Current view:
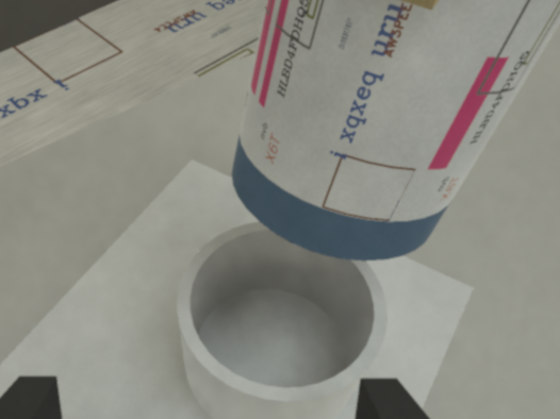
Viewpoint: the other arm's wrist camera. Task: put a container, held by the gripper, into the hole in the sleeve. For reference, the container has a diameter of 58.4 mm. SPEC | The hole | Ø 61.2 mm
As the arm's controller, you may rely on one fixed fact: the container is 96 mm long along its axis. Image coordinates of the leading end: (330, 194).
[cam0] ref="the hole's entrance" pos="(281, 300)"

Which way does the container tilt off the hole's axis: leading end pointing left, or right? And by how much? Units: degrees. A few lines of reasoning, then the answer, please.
Leading end at (330, 194)
30 mm back along its center line: (369, 93)
If it were straight, that would be at (355, 105)
The difference has a component of 11.9 px right
At about 4.26 px/mm, that's 11.9 / 4.26 = 2.8 mm
Its top leans asin(2.8 / 30) = 5° that way, so its leading end points left
Answer: 5° left
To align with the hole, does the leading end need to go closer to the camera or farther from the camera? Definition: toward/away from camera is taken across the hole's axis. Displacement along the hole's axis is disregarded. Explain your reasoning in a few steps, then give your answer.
Leading end at (330, 194), hole at (281, 300)
Gap along the axis ≈ 36.2 mm
Pushed straight in, it lands at (310, 267)
Its miss has a component of 39.5 px farther from the camera
Scale that way ≈ 2.43 px/mm
Offset = 39.5 / 2.43 = 16.3 mm
Answer: Closer
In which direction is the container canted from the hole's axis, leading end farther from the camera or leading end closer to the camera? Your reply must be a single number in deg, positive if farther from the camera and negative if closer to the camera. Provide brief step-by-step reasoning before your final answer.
If it were straight, the container would be seen about 45° from end-on
It's seen about 58° from end-on
Its top leans 58 - 45 = 13° farther from the camera, so its leading end points closer to the camera
Answer: -13
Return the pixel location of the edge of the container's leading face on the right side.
(423, 221)
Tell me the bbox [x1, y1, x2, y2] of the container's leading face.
[238, 143, 422, 260]
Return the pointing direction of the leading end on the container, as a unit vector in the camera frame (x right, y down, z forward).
[-0.16, 0.67, 0.73]
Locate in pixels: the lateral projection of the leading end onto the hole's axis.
(296, 232)
